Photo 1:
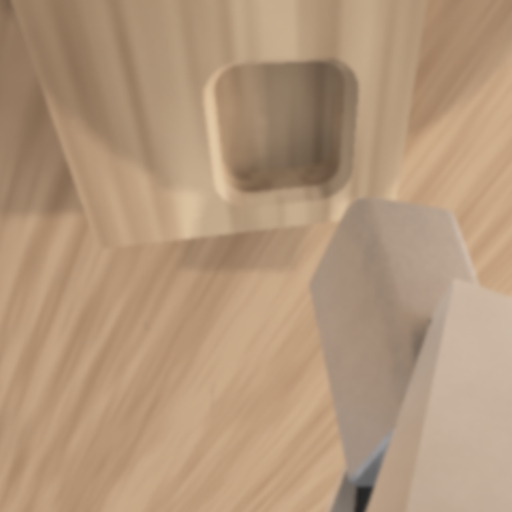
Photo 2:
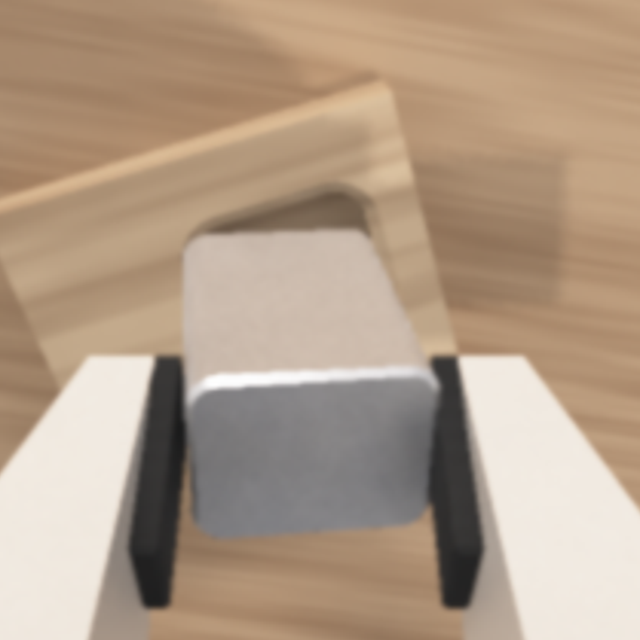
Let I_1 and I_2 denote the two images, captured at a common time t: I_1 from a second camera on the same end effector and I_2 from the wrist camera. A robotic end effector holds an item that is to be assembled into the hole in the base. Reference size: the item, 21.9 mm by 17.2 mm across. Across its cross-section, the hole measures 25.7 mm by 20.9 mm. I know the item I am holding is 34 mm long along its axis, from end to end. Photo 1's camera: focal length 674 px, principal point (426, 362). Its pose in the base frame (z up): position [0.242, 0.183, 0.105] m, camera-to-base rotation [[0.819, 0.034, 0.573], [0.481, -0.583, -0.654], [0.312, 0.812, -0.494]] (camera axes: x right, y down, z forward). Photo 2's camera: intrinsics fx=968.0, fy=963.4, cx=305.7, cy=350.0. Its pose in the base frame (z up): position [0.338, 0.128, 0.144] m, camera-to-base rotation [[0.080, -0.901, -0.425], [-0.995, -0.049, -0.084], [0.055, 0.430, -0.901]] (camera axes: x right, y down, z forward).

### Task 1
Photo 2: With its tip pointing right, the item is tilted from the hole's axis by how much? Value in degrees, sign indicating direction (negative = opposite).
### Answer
-3
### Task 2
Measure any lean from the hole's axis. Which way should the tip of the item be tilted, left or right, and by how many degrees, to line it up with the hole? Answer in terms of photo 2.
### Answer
Right, 3 degrees
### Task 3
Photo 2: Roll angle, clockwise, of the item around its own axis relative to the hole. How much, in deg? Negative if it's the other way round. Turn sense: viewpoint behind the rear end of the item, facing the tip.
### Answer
17
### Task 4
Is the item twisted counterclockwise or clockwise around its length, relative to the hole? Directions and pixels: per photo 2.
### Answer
clockwise
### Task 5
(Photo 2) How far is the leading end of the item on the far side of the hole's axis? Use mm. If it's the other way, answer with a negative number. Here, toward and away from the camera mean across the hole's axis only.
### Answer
-8.4
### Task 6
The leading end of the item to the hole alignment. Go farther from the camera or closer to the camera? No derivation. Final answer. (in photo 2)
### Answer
farther
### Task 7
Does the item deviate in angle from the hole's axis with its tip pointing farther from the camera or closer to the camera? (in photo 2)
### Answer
closer
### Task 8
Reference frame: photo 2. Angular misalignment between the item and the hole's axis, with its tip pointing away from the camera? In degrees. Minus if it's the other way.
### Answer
-3
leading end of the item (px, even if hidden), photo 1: (379, 251)
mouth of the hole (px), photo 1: (284, 138)
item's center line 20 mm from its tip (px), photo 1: (409, 361)
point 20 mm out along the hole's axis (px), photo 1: (311, 222)
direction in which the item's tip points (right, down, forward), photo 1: [-0.25, -0.85, 0.47]
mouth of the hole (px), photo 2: (292, 277)
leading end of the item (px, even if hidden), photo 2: (279, 298)
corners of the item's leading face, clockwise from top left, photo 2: (187, 238), (368, 231), (363, 353), (194, 362)
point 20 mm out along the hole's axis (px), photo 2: (299, 333)
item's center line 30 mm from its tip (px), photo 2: (309, 436)
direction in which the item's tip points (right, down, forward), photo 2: [-0.12, -0.47, 0.88]
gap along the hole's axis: 27.9 mm
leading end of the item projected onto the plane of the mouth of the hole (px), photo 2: (273, 225)
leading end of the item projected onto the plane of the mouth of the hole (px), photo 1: (334, 133)
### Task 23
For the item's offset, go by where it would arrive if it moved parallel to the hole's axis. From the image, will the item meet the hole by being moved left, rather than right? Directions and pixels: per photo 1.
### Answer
Yes
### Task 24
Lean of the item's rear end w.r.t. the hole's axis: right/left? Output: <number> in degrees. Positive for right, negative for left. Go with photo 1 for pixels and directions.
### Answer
-4
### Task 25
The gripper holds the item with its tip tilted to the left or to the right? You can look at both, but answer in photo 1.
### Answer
The tip is tilted to the right.
